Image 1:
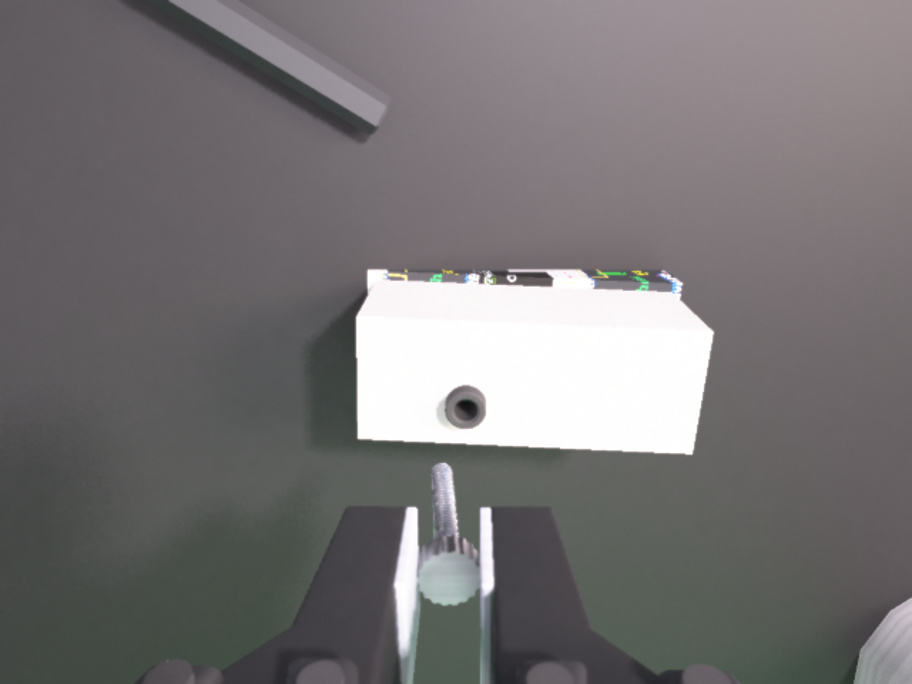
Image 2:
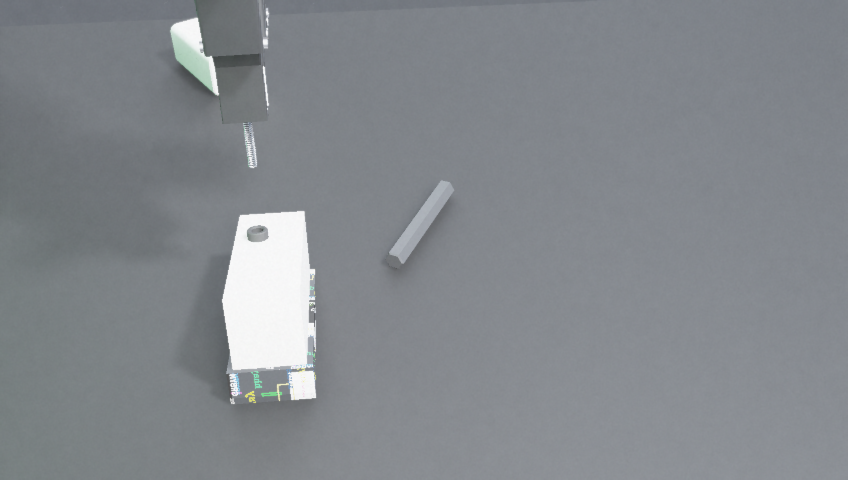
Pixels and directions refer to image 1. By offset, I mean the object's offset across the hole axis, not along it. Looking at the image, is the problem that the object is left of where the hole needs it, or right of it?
It's left of it.
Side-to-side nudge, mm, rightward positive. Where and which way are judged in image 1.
4 mm
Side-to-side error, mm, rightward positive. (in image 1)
-4 mm
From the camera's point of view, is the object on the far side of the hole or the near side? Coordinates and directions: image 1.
The near side
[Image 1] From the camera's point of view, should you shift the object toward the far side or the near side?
The far side
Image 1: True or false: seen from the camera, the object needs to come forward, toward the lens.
False
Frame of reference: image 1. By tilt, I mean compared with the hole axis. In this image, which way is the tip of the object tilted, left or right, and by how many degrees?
Left, 4.7 degrees
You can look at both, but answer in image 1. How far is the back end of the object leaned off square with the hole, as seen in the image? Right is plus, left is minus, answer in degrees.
4.7°
